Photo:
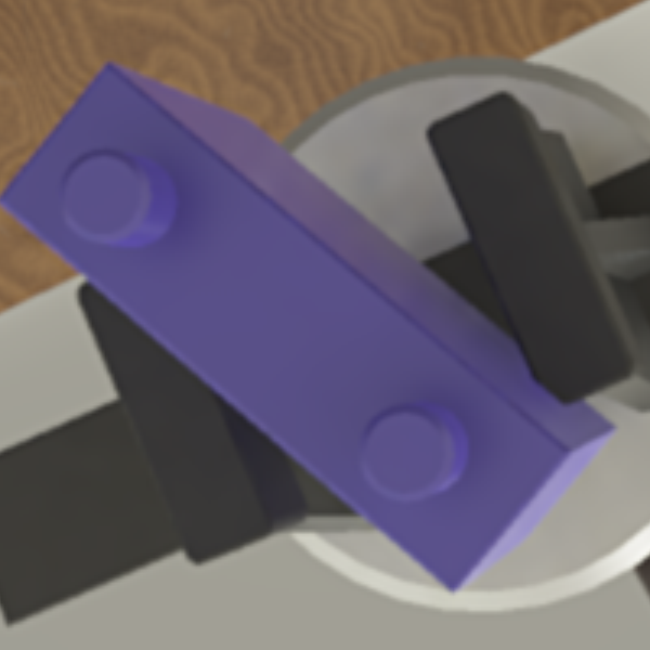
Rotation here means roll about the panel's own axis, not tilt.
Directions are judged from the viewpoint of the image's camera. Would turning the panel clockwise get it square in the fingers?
yes

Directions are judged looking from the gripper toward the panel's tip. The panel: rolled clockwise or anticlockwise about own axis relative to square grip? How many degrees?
clockwise, 26°

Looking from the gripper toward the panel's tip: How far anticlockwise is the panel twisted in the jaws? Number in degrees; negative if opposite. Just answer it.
-26

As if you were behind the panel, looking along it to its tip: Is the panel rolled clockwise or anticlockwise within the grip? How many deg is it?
clockwise, 26°
